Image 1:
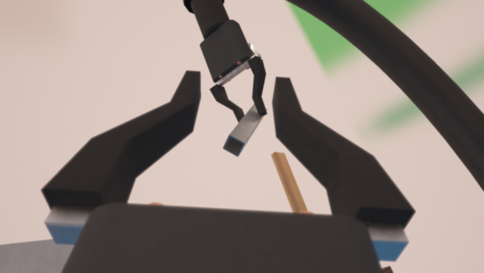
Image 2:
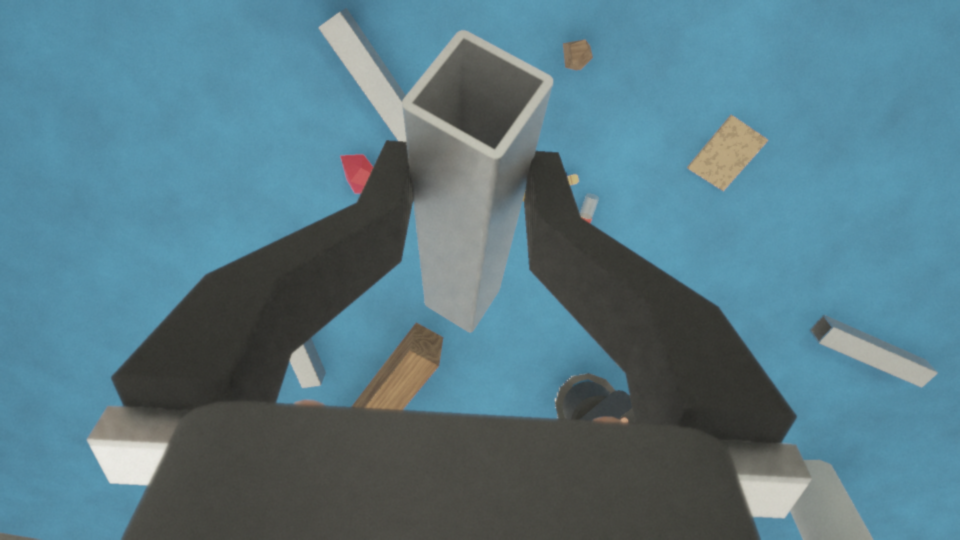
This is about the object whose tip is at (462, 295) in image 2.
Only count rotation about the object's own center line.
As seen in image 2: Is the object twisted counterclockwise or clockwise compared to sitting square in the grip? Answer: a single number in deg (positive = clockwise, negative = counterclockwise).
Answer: 29
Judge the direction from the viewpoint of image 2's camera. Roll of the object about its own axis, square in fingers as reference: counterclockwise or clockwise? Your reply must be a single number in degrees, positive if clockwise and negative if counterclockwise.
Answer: 29
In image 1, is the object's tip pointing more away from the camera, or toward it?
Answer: toward
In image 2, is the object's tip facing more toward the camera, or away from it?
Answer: away
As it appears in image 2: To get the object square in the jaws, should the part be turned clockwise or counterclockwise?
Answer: counterclockwise
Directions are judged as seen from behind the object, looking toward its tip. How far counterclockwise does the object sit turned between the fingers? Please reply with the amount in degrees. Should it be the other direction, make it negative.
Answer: -29
